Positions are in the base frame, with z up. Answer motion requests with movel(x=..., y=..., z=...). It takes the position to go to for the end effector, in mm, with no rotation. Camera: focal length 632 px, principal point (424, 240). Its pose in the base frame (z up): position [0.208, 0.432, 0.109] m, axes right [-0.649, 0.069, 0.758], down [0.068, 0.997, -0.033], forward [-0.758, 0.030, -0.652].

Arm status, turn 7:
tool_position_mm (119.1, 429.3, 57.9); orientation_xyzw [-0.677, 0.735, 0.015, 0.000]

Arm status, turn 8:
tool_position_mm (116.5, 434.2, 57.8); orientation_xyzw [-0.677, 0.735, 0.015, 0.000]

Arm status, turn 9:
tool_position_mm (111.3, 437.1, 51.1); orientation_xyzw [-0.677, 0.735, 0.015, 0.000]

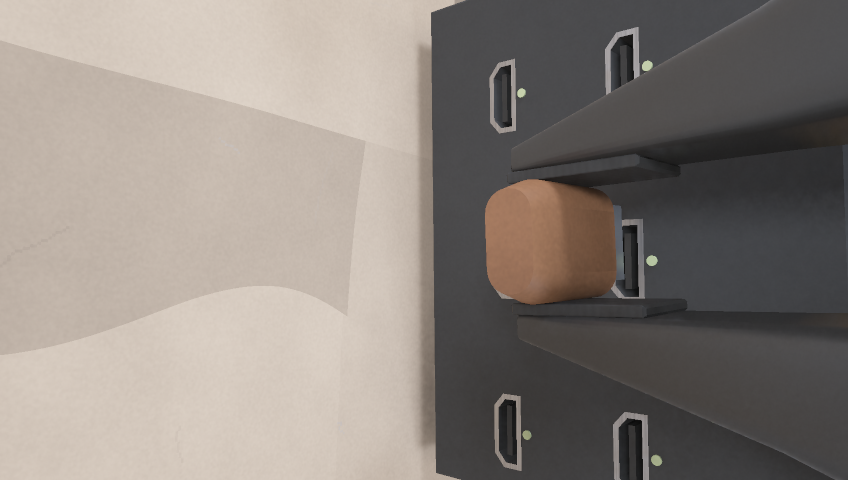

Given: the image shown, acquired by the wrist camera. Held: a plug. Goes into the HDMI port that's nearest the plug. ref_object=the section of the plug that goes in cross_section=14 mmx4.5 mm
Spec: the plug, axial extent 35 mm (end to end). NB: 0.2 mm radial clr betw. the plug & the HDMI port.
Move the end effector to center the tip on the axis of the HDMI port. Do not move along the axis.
movel(x=111.6, y=440.5, z=51.0)
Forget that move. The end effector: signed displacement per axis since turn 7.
(-7.8, 7.8, -6.8)
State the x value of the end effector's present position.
111.3
